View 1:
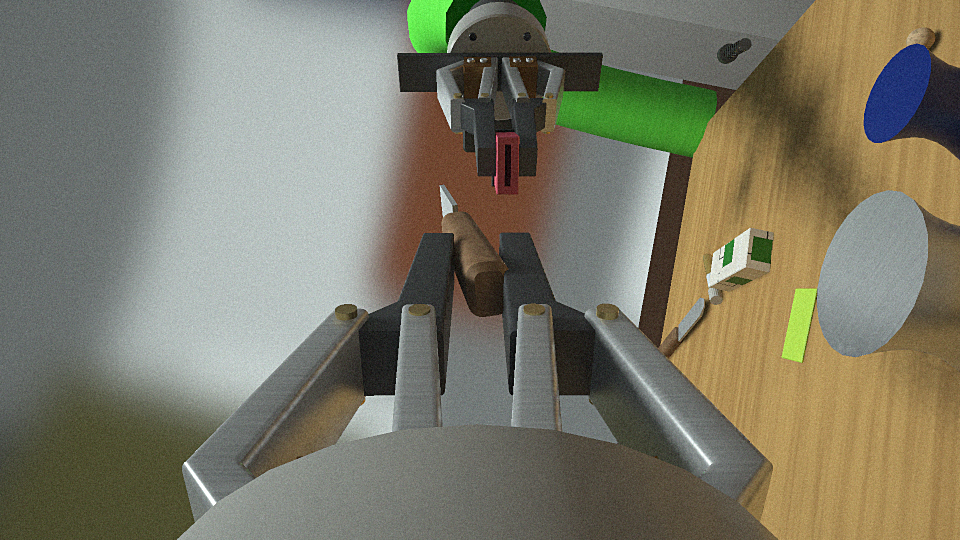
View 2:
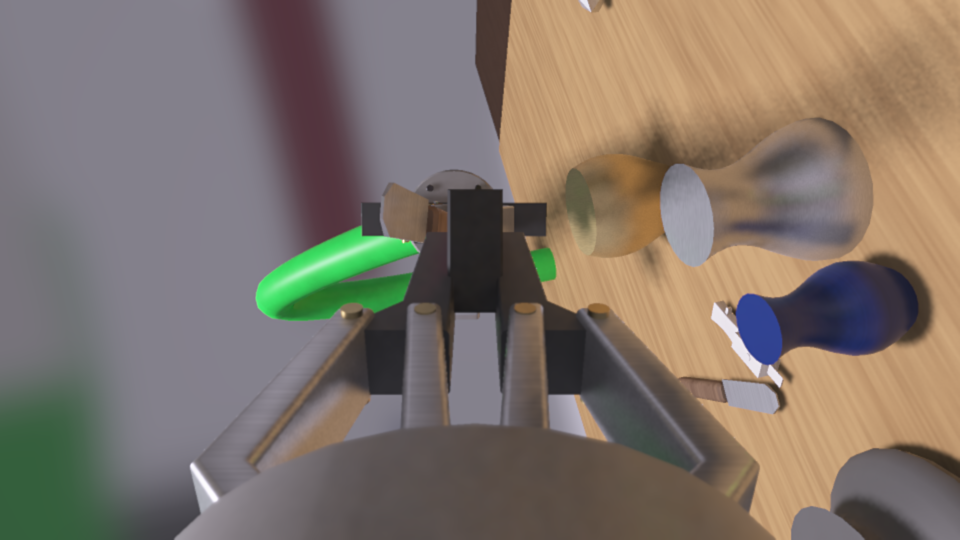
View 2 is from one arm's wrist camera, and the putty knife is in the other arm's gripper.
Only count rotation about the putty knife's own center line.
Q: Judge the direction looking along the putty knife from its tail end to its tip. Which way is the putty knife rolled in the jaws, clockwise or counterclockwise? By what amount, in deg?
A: counterclockwise, 5°

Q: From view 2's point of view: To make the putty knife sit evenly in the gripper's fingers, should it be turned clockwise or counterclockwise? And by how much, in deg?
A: counterclockwise, 5°
